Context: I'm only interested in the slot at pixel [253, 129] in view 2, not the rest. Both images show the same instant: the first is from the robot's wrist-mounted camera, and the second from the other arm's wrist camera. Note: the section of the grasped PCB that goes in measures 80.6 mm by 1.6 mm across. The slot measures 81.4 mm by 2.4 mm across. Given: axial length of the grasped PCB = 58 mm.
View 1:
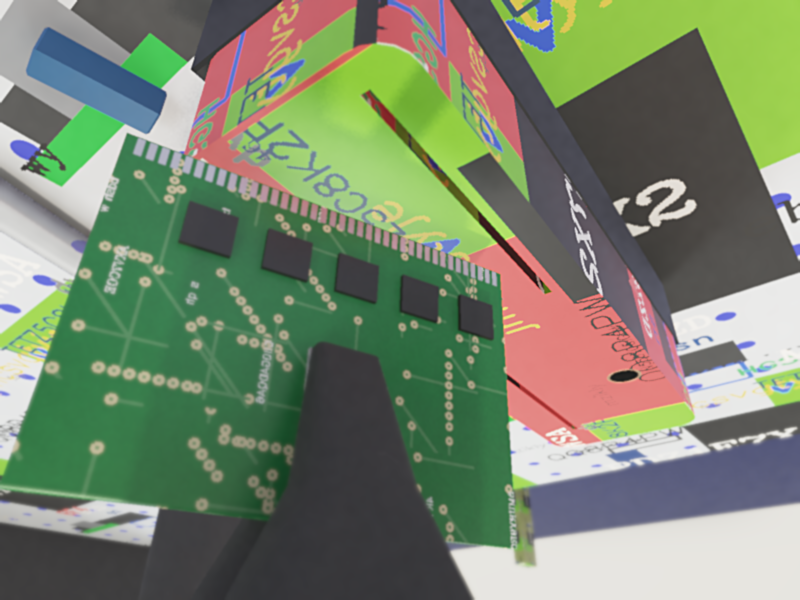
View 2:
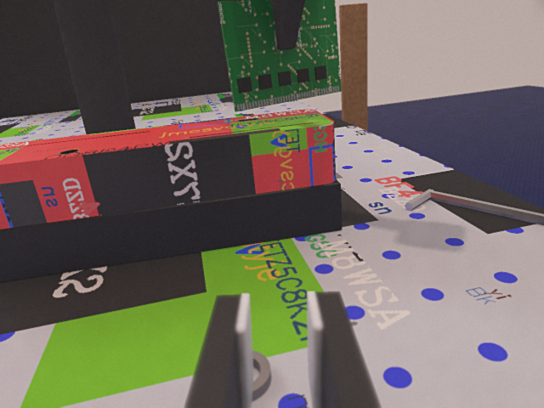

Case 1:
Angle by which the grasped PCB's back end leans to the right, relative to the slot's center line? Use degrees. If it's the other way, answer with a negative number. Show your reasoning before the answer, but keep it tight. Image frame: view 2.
Leading end at [291, 100]
20 mm back along its center line: [288, 67]
If it were straight, that would be at [289, 67]
The difference has a component of 1.2 px to the left
At about 1.63 px/mm, that's 1.2 / 1.63 = 0.7 mm
Its back end leans asin(0.7 / 20) = 2° that way, so its leading end points to the right
So: -2
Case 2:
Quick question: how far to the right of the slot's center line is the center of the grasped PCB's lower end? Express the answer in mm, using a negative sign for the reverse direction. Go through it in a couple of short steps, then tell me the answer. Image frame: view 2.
Leading end at [291, 100], slot at [253, 129]
Gap along the axis ≈ 11.9 mm
Pushed straight in, it lands at [293, 119]
Its miss has a component of 40.5 px to the right
Scale that way ≈ 1.61 px/mm
Offset = 40.5 / 1.61 = 25.2 mm
So: 25.2
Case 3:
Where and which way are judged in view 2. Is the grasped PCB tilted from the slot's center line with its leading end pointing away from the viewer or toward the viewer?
toward
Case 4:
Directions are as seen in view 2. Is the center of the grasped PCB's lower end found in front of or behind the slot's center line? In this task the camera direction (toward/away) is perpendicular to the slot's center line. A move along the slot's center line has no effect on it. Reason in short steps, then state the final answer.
View 2: leading end at [291, 100], slot at [253, 129]
View 1: leading end at [340, 214], slot at [475, 213]
Let g be the gap along the axis, d the offset away from view 2's camera, and s the offset to the right in view 2
s ≈ 25.1 mm
In view 2 it looks 15.4 mm out along the axis: 0.98 g + 0.2 d - 0.01 s = 15.4
In view 1 it looks -26.8 mm across the axis (right is positive): -0.95 d - 0.32 s = -26.8
Solving: g = 11.9 mm, d = 19.8 mm
So: behind
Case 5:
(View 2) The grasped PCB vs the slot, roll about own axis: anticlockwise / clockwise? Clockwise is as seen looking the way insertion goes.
anticlockwise
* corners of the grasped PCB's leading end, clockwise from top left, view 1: [138, 135], [494, 270], [490, 273], [136, 141]
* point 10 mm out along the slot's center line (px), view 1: [478, 248]
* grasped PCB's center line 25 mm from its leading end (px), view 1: [328, 326]
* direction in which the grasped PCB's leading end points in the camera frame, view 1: [0.03, -0.87, 0.49]
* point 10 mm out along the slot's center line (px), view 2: [251, 112]
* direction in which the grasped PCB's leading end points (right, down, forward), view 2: [0.12, 0.93, 0.33]
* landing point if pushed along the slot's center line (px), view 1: [343, 172]
